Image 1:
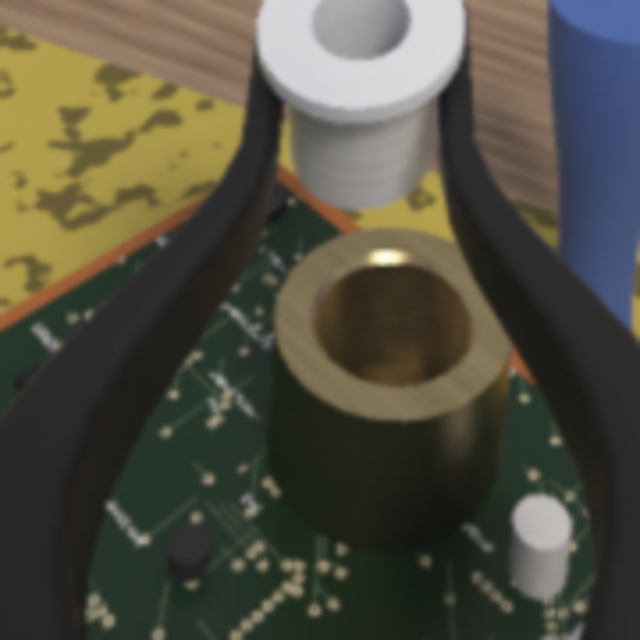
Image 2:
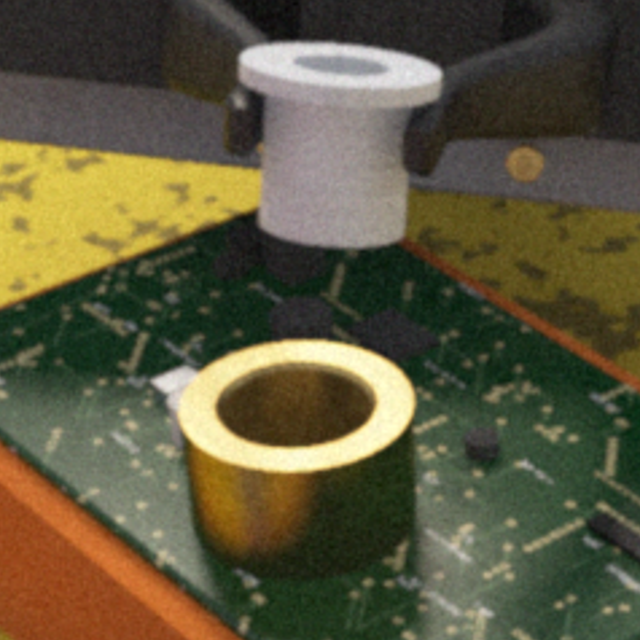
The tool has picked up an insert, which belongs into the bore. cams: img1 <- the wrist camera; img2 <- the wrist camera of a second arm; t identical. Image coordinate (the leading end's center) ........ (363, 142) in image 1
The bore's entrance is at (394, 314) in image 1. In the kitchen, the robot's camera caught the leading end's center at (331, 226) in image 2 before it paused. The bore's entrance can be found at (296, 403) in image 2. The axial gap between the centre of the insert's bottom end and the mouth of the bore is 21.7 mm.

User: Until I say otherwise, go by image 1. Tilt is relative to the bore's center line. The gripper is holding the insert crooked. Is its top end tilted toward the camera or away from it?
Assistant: toward
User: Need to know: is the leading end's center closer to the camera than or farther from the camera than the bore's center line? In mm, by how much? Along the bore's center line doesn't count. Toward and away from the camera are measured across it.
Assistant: closer, 2 mm
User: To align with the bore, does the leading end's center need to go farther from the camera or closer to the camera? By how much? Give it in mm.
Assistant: farther, 2 mm
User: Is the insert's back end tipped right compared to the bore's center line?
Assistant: no
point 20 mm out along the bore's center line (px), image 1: (408, 148)
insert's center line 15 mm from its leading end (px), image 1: (361, 36)
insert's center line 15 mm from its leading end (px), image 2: (339, 86)
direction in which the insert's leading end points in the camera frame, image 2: [-0.10, 0.89, 0.44]
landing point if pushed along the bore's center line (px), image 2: (341, 397)
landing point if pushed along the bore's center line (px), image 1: (349, 326)
